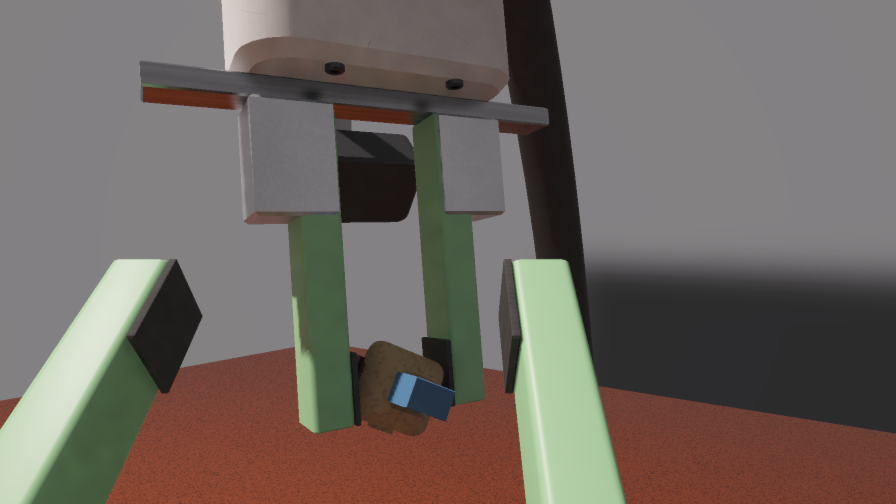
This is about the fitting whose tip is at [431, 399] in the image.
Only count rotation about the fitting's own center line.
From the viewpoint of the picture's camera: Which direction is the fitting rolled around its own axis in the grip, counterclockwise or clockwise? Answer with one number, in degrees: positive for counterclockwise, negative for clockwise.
-27
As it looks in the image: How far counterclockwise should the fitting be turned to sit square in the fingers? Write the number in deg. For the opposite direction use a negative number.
27
